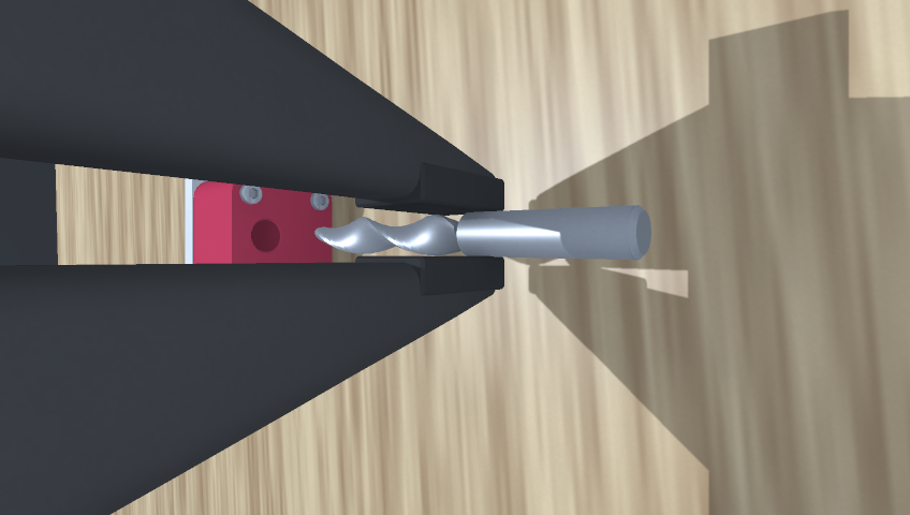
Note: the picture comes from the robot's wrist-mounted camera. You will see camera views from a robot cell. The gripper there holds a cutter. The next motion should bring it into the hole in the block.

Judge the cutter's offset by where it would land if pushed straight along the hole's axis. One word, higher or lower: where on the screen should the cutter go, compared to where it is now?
higher

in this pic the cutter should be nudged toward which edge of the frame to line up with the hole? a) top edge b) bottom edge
a

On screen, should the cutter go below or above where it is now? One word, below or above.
above
